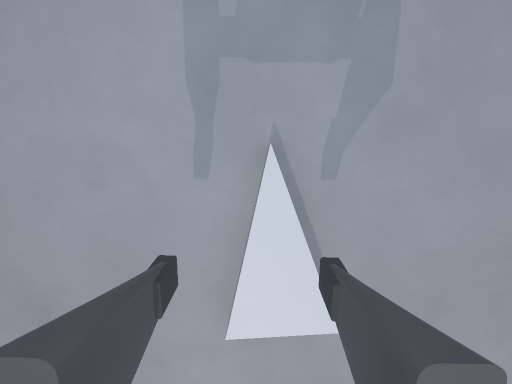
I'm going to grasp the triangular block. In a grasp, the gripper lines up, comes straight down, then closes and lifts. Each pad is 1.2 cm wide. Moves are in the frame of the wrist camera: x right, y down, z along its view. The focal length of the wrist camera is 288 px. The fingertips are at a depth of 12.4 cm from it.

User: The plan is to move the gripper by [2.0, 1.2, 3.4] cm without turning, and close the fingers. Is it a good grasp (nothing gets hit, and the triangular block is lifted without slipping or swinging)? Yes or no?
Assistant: No

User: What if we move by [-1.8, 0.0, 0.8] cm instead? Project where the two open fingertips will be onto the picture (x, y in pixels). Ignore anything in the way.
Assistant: [143, 266] and [275, 267]

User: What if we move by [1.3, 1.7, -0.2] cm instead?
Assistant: [207, 311] and [350, 313]
